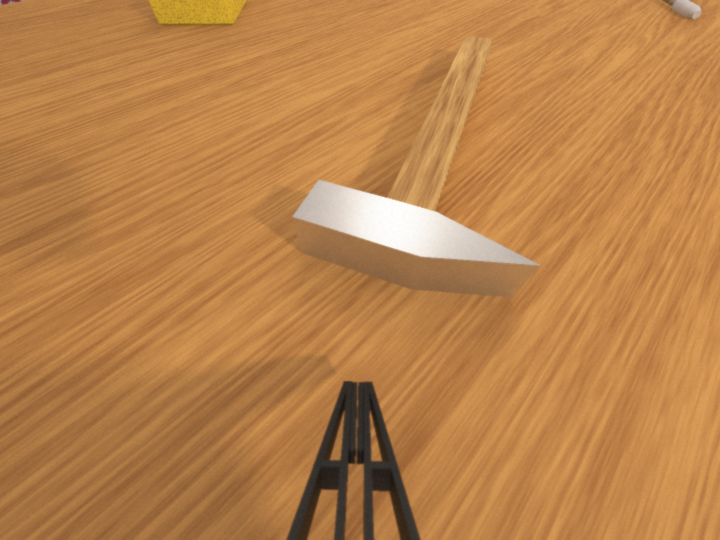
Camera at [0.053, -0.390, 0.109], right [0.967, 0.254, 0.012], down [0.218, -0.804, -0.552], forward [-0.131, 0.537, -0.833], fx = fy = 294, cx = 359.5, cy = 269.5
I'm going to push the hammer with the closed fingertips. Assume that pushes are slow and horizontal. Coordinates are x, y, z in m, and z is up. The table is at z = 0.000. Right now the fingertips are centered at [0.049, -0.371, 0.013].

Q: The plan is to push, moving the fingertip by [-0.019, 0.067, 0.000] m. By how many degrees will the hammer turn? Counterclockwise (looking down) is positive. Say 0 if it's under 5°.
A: -13

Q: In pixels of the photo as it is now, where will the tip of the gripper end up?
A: [354, 221]

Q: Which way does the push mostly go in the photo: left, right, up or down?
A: up

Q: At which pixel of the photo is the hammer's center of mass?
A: [399, 218]

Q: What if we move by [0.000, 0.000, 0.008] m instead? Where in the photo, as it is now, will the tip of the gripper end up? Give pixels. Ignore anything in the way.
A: [358, 381]

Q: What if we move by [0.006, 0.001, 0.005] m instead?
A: [377, 386]

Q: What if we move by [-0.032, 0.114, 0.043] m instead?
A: [354, 60]
